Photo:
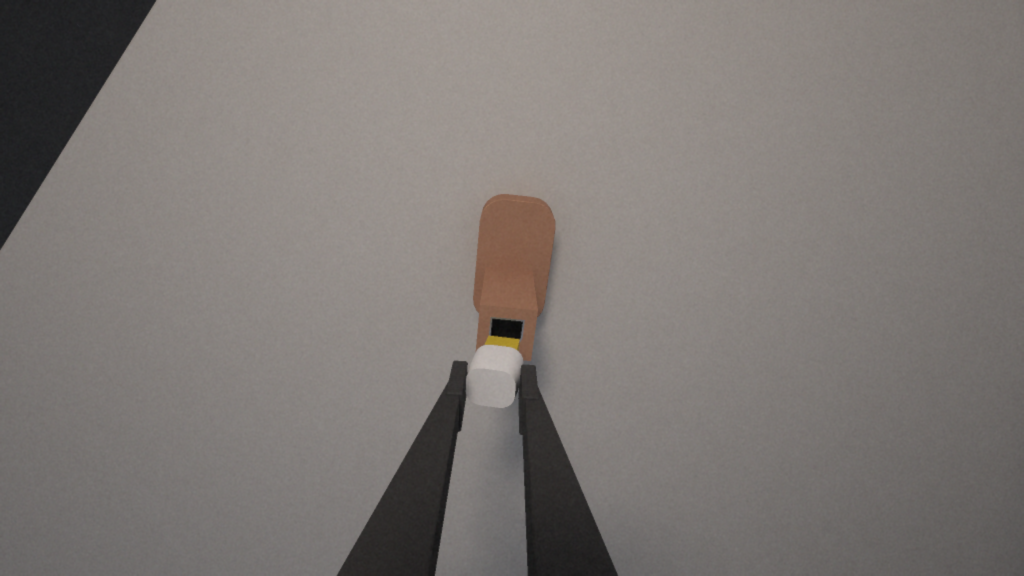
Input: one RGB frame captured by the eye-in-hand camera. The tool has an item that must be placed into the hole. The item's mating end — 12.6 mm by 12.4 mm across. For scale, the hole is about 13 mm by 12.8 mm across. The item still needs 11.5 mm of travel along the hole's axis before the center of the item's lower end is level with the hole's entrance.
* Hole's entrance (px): (506, 333)
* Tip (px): (503, 351)
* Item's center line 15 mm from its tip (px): (496, 369)
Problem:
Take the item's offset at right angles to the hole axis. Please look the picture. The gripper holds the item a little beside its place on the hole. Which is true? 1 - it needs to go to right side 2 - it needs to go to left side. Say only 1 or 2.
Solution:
1
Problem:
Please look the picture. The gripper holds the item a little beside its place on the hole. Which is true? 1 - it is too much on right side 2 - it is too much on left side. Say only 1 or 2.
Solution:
2
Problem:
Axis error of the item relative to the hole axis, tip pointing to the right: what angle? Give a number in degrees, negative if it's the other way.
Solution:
8
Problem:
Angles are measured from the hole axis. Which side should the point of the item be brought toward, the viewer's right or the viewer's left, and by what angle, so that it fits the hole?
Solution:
The viewer's left, 8°
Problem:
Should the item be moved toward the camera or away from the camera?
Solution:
toward the camera
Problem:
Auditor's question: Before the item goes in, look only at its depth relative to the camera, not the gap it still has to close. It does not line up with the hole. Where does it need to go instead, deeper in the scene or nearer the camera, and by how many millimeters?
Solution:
Nearer the camera, 2.2 mm
